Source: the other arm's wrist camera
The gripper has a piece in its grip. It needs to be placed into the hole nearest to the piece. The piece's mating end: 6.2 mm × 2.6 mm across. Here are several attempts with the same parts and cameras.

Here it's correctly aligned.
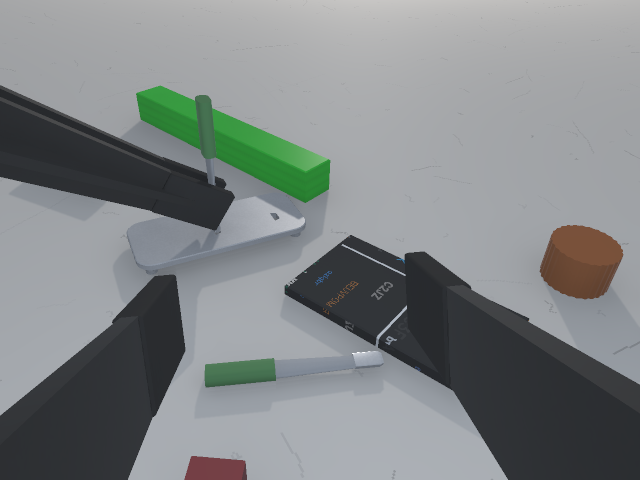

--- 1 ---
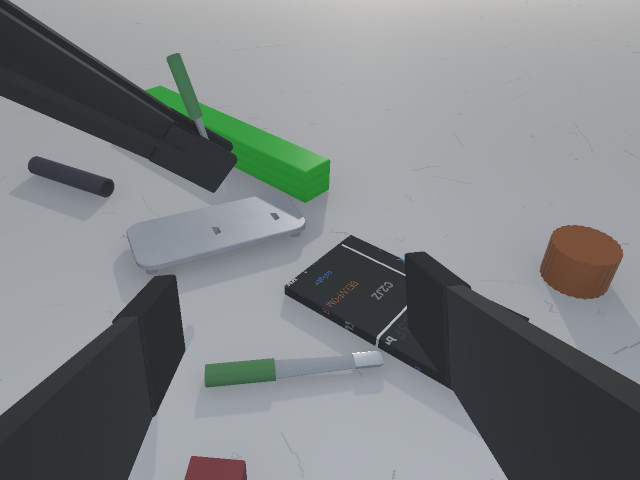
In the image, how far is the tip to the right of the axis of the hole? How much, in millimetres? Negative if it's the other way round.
6
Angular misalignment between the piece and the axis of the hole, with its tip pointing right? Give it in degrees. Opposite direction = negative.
14
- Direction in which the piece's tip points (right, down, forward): [0.23, 0.79, 0.57]
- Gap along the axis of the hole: 17 mm
